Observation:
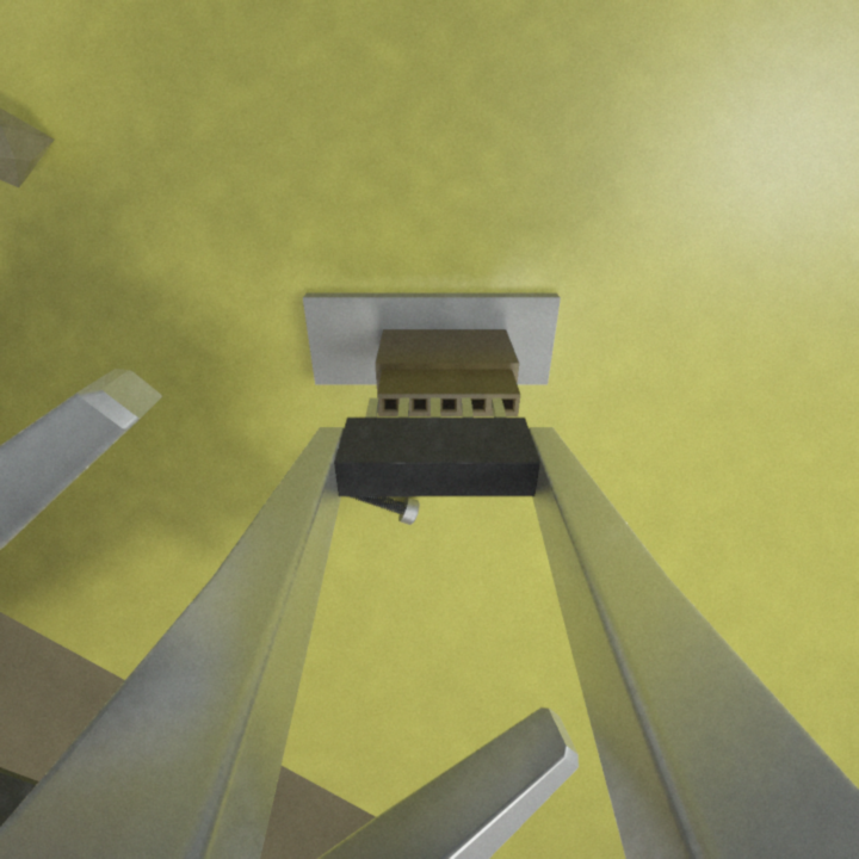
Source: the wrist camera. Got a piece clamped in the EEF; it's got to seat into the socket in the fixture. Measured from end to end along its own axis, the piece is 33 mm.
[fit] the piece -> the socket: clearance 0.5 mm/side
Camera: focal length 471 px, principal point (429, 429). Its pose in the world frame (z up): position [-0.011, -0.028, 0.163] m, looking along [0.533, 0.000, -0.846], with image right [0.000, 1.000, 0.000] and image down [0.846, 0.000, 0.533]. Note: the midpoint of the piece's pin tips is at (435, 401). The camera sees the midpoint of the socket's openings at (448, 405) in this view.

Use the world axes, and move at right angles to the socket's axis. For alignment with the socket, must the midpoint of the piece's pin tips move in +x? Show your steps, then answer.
Move right ≈ 3.6 mm, along [-0.05, 1.00, 0.00]
Move away from the camera ≈ 3.6 mm, along [1.00, 0.05, 0.00]
x: 3.6 × -0.05 + 3.6 × 1.0 = 3.4 mm
Answer: Yes
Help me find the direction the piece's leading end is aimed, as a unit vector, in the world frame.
[0.00, 0.00, -1.00]
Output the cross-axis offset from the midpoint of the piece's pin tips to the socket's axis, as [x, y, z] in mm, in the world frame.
[3.4, 3.7, 0.0]
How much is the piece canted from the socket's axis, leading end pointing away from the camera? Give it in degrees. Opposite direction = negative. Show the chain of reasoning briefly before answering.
If it were straight, the piece would be seen about 29° from end-on
It's seen about 29° from end-on
Its back end leans 29 - 29 = 0°
Answer: 0
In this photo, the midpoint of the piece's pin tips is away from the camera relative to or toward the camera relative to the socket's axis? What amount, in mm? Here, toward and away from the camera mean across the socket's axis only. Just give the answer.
Toward, 3.6 mm
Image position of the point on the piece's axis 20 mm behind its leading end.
(436, 444)
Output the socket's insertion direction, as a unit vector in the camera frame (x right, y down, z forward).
[0.00, -0.53, 0.85]
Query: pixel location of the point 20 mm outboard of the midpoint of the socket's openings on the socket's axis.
(451, 446)
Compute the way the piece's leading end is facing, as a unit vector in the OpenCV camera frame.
[0.00, -0.53, 0.84]
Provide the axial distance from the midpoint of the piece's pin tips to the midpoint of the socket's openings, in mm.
4.2 mm
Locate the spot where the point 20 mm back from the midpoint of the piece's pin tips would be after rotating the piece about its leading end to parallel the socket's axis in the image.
(436, 444)
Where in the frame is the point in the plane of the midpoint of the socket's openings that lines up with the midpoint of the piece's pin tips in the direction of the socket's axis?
(435, 394)
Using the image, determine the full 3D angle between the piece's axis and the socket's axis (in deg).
0 deg
